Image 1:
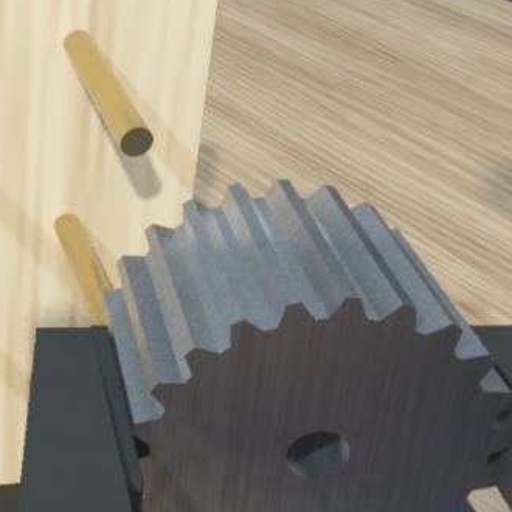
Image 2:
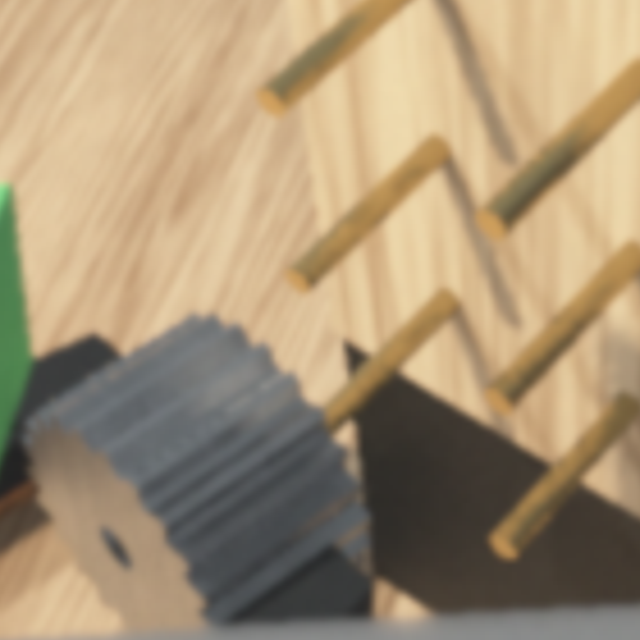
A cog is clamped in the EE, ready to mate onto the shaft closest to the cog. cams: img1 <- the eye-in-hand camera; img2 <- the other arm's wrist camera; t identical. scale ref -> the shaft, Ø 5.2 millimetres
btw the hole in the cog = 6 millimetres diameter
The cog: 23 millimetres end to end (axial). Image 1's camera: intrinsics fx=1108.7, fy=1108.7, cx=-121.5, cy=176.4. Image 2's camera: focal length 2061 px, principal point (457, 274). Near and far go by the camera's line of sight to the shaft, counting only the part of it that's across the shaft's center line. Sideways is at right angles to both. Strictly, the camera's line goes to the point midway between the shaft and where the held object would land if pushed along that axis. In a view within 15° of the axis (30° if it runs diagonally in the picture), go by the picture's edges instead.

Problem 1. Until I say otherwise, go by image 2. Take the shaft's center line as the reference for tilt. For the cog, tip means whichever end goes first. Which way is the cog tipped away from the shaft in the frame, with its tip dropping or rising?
dropping

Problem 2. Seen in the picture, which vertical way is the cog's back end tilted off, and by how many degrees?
Up, 10°

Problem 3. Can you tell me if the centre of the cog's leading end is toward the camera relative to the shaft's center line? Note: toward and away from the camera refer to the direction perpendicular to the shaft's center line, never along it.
yes
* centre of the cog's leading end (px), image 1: (257, 318)
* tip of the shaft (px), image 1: (136, 142)
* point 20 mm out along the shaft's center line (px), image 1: (180, 214)
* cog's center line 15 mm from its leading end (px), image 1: (293, 400)
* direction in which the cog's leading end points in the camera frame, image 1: [0.05, -0.46, 0.89]
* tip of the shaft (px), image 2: (490, 225)
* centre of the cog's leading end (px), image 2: (271, 441)
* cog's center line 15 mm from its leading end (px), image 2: (173, 508)
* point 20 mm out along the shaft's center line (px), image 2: (396, 319)
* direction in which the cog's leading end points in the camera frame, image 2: [0.72, -0.49, 0.48]
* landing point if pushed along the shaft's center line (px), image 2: (494, 219)
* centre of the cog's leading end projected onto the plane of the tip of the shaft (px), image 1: (141, 131)

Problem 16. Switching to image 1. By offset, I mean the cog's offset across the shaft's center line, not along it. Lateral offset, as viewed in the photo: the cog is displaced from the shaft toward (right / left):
Right

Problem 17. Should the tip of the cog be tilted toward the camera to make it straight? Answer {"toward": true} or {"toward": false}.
{"toward": true}

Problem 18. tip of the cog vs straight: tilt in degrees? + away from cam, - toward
+8°

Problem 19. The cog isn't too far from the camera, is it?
No, it isn't.
